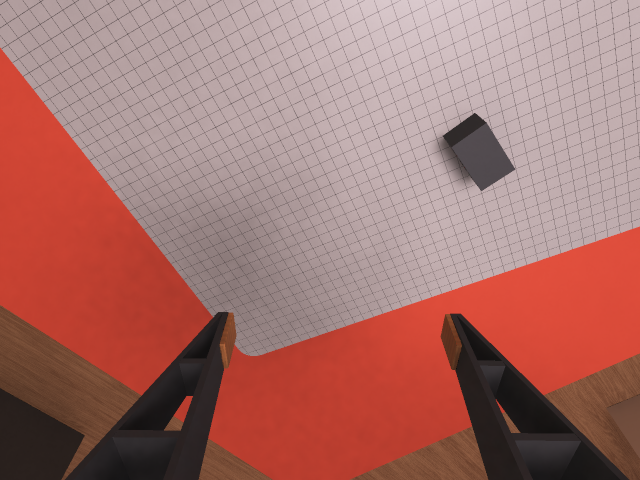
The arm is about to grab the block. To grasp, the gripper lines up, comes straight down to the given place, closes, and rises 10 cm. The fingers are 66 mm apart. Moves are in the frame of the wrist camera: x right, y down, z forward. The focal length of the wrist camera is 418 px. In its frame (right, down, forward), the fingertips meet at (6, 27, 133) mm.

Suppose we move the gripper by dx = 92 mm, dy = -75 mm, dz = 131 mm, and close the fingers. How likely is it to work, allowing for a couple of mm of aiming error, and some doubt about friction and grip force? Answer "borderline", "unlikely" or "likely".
likely

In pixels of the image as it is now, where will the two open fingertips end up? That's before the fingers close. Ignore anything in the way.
(423, 163) and (527, 163)

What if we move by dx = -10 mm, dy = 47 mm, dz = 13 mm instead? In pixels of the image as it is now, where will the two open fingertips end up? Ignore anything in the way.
(213, 450) and (402, 451)

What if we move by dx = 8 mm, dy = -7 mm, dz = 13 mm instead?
(266, 295) and (455, 296)
